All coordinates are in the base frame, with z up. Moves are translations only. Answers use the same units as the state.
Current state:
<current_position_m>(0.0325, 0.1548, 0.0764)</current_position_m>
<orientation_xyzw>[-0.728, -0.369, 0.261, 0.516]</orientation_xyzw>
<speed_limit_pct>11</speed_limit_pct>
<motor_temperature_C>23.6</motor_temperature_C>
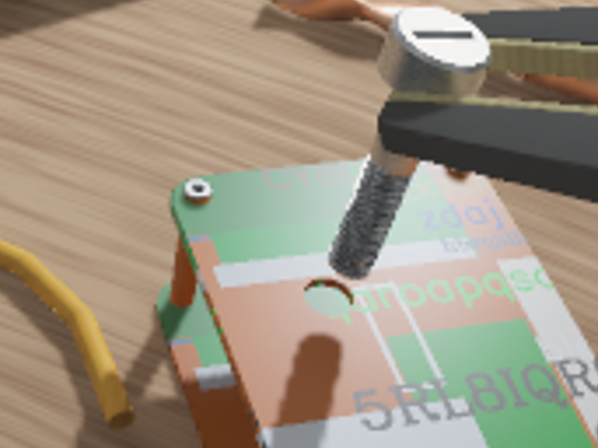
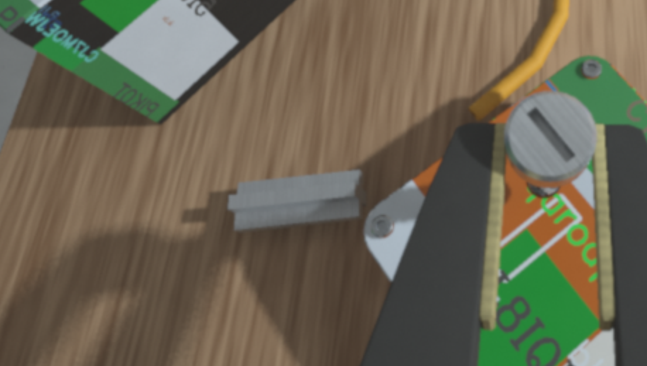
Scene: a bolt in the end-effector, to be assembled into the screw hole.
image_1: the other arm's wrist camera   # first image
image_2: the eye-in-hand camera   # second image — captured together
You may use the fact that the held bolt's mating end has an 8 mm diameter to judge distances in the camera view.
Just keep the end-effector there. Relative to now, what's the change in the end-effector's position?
(0.0000, 0.0000, 0.0000)
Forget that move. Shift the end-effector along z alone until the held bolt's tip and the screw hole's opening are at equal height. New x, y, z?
(0.0325, 0.1548, 0.0674)
